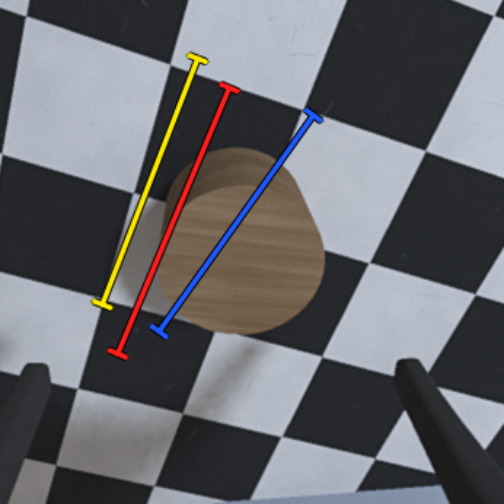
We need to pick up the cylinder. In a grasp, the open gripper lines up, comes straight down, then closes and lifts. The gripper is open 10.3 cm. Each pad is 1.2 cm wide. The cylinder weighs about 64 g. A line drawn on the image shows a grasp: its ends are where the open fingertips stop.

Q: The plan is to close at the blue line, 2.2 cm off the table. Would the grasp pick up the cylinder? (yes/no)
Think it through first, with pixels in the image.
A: Open fingertips: (159, 331) and (313, 115)
Way in: clear.
The fingers overlap it by 2.1 cm from their tips.
Width at the pads: 5.5 cm
Once gripped, the pads press on it head-on.
Weight: about 64 g
Center of mass: (237, 237), 0.4 cm horizontally from the middle of where it's gripped
The pads can hold that.
Answer: yes
